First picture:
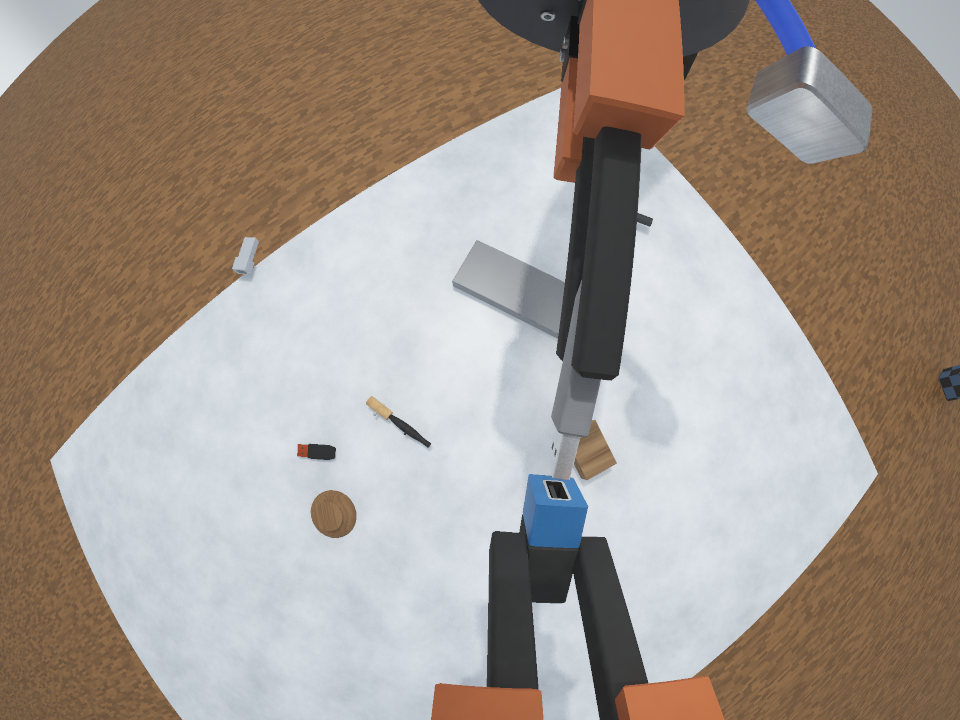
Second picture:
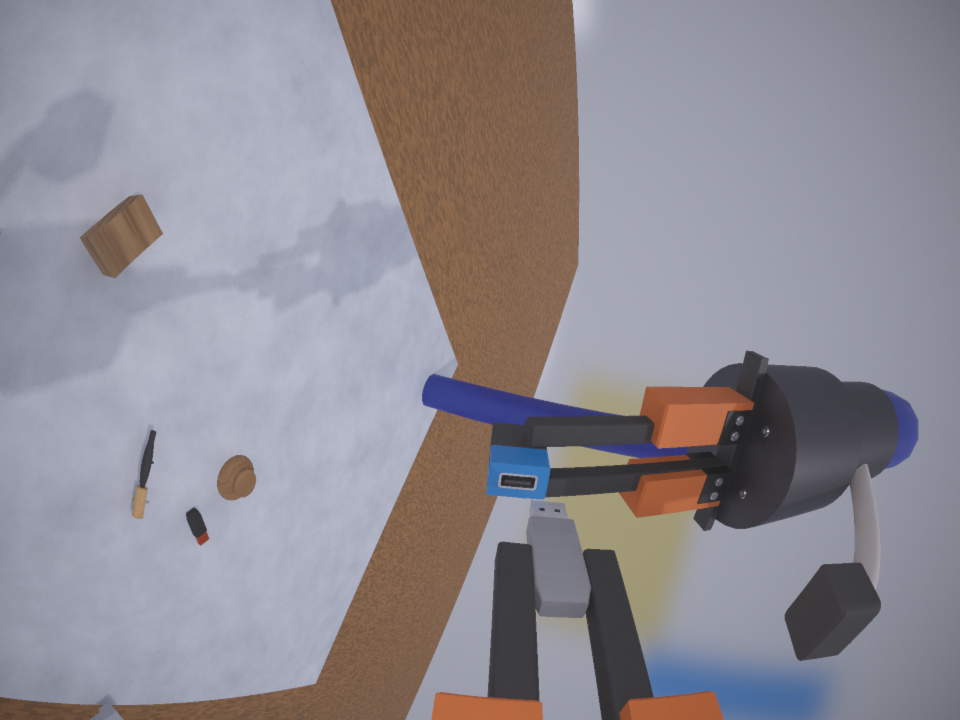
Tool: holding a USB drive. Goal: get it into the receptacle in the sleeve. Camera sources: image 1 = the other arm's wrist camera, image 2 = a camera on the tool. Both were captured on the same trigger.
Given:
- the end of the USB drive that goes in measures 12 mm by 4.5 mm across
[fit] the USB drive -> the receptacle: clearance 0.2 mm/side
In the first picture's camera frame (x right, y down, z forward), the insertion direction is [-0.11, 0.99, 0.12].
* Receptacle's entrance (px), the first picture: (556,489)
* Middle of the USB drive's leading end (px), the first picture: (557,471)
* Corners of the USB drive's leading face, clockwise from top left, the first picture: (546,461), (562,464), (569,481), (552,478)
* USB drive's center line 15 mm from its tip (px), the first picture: (570,416)
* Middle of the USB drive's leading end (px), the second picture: (546,506)
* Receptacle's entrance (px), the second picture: (517,481)
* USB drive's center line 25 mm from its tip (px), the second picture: (554,550)
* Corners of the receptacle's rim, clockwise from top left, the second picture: (501,474), (535,477), (533,488), (500,485)
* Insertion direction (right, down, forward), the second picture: [0.06, -0.30, 0.95]
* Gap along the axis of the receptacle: 9.8 mm
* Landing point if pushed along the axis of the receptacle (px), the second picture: (544,490)
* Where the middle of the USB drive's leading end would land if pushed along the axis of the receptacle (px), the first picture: (551,504)
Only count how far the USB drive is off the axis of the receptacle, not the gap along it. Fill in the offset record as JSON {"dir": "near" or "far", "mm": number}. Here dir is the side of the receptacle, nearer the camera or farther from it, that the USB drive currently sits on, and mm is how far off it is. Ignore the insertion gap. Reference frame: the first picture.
{"dir": "near", "mm": 10.9}
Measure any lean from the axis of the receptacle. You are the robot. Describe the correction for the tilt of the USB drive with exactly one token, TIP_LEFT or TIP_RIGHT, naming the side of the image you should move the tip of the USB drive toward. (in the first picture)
TIP_RIGHT
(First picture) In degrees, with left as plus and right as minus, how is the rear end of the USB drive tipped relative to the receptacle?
-4°
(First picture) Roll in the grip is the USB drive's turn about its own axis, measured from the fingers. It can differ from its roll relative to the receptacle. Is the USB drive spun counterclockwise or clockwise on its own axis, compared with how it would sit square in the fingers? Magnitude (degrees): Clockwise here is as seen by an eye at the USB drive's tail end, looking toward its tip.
0 deg
